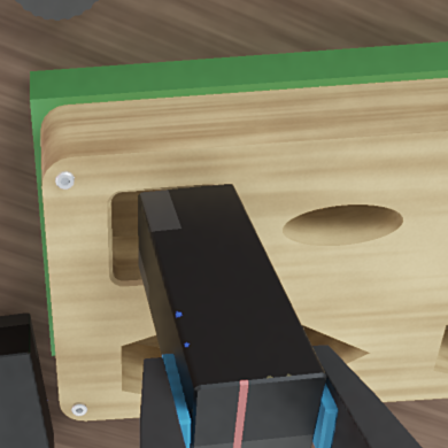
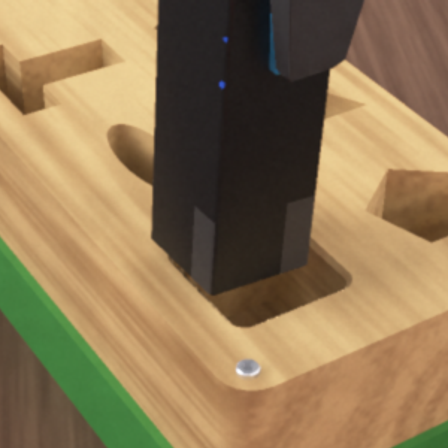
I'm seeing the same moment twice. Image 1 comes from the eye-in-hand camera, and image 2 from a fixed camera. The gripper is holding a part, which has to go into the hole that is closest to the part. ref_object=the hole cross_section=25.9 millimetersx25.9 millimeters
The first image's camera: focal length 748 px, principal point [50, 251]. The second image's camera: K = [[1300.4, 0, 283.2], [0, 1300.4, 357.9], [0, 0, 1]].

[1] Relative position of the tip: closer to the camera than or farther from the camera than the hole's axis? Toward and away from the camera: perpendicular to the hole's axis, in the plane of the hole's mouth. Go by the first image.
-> Closer
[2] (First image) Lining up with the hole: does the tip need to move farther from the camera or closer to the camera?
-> Farther
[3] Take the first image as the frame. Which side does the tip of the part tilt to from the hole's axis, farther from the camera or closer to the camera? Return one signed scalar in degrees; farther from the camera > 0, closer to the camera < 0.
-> -5
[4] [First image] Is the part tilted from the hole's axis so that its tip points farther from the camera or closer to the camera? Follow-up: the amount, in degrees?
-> Closer, 5°
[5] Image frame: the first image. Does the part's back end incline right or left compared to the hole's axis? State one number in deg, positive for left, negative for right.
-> -1
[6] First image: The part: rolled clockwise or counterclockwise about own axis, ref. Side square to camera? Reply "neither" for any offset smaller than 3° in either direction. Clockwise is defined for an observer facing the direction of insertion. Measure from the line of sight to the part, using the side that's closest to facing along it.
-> Clockwise
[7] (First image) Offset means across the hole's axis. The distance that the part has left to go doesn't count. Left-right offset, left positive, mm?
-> -5.2 mm
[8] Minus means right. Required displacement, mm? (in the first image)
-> 5.2 mm
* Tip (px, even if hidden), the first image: [184, 226]
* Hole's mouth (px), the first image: [164, 237]
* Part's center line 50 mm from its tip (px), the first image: [239, 379]
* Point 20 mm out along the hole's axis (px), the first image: [178, 284]
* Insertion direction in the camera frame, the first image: [-0.02, -0.54, 0.84]
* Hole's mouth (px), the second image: [259, 267]
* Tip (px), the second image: [228, 252]
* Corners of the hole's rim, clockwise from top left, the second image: [167, 252], [277, 212], [352, 281], [239, 327]
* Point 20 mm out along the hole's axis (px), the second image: [262, 181]
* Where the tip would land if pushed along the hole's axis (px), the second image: [228, 262]
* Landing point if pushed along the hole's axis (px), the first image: [182, 220]
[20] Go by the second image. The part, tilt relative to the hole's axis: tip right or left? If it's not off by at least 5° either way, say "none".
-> none
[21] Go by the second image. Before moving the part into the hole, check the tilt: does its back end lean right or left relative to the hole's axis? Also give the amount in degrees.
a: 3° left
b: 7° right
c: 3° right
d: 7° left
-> c
